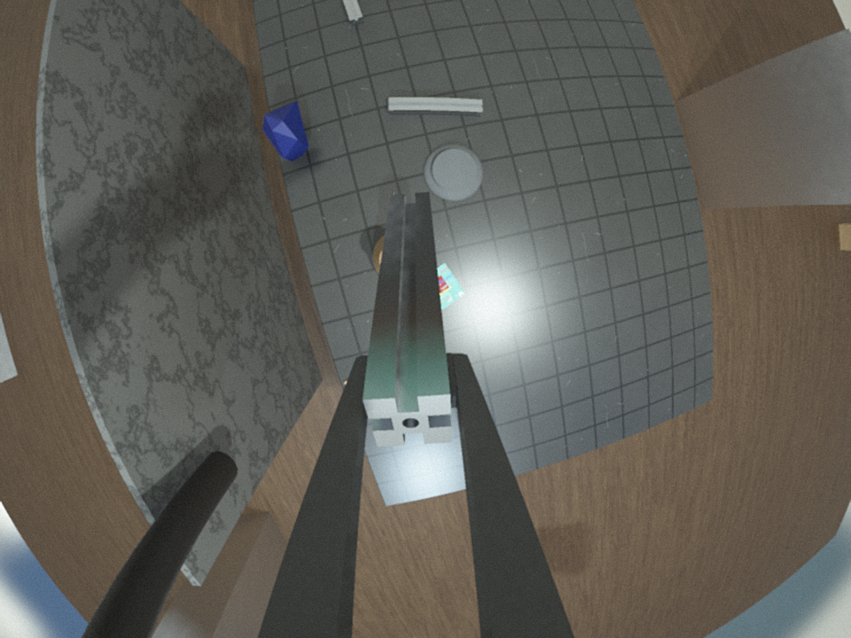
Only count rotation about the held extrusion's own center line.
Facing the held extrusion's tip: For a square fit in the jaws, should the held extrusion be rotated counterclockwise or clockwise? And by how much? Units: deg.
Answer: counterclockwise, 4.0°
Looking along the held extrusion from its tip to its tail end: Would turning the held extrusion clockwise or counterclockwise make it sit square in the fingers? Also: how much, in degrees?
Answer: counterclockwise, 4.0°
